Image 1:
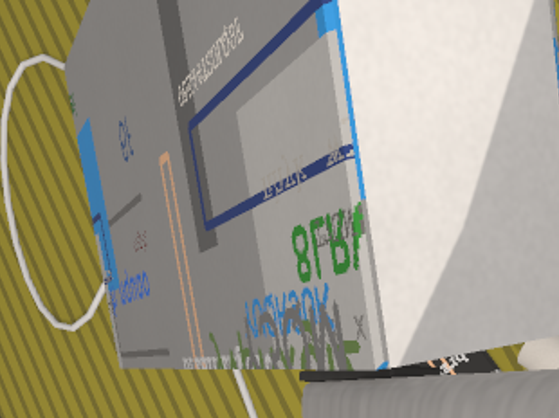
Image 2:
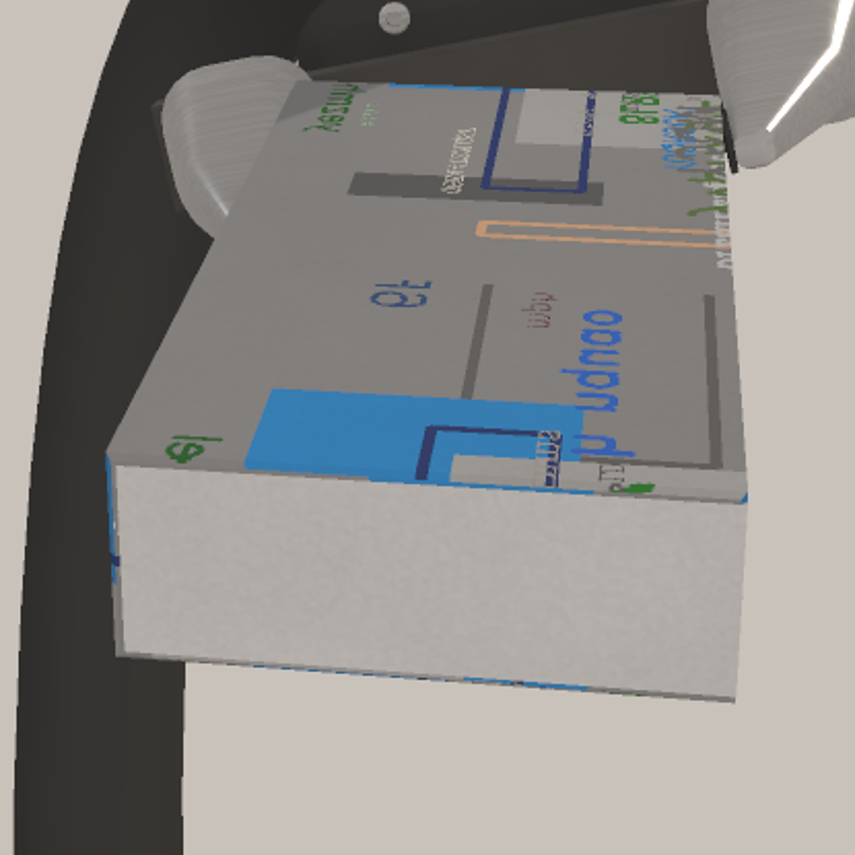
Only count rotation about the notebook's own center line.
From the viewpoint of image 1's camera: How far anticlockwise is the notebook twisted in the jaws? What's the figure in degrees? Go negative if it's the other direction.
13
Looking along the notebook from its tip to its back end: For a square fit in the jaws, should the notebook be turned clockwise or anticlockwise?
anticlockwise
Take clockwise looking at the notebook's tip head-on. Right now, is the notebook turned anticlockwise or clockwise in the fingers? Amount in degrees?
13° clockwise
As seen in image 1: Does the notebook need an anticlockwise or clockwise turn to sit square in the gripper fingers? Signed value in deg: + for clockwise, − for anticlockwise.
13
